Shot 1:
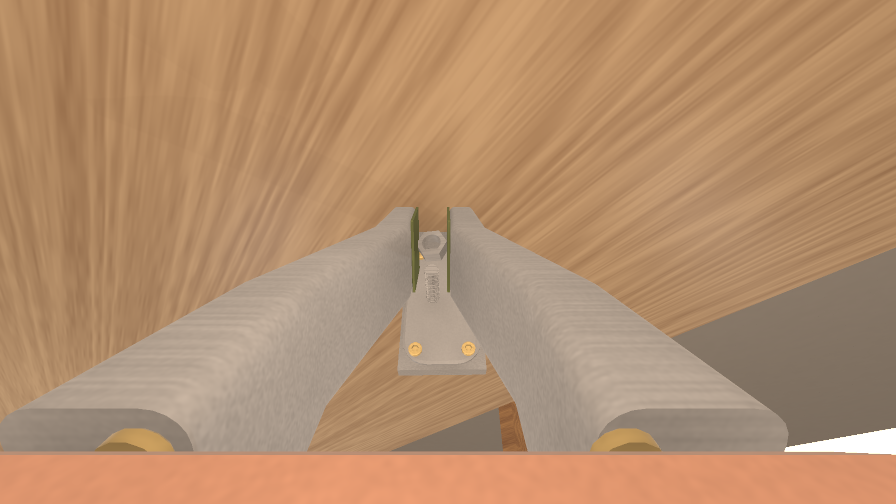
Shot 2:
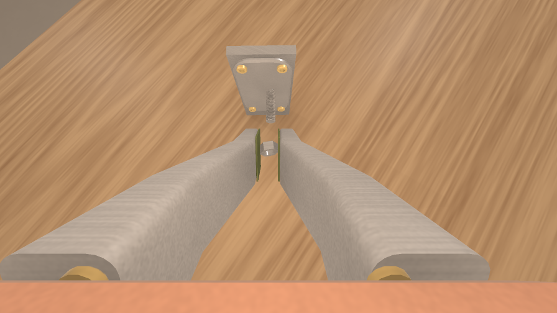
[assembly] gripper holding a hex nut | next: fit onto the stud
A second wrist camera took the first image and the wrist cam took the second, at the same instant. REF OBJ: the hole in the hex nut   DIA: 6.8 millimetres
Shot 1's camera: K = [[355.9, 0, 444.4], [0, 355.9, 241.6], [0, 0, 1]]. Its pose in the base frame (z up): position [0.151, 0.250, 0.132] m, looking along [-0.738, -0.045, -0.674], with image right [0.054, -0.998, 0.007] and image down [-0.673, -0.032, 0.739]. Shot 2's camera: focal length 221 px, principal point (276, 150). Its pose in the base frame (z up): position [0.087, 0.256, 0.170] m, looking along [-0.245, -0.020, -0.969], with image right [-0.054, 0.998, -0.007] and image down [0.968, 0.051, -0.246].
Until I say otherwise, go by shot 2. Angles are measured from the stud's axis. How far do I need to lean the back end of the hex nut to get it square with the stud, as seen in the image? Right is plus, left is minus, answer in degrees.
-9°
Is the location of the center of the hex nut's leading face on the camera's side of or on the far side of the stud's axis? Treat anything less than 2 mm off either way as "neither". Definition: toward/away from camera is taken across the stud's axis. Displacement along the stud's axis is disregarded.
camera's side
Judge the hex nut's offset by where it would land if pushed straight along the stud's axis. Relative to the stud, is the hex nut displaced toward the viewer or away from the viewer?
Toward the viewer
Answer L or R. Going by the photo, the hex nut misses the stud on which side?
L
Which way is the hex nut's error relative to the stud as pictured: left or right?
Left
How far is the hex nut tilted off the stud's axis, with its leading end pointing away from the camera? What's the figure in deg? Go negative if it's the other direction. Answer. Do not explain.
+10
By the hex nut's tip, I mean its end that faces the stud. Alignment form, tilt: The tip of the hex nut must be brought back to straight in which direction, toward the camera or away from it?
The tip must be brought back 10° toward the camera.
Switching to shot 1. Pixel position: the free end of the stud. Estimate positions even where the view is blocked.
(431, 269)
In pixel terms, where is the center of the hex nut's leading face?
(434, 249)
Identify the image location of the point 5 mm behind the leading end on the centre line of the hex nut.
(431, 242)
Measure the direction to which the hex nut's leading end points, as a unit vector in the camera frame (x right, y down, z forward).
[0.16, 0.53, 0.83]
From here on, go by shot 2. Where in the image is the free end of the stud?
(270, 121)
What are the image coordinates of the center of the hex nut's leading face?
(268, 144)
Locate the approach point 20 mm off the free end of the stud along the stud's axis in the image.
(270, 153)
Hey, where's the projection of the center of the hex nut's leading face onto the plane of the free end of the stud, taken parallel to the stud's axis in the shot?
(268, 119)
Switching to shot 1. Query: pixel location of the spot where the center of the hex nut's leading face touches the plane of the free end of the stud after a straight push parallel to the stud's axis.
(435, 275)
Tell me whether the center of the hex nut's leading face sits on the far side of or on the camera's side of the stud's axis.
camera's side
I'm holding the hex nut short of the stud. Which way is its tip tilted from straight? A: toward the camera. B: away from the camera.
B
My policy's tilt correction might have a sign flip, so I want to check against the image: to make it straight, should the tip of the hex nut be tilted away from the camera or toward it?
The tip should be tilted toward the camera.
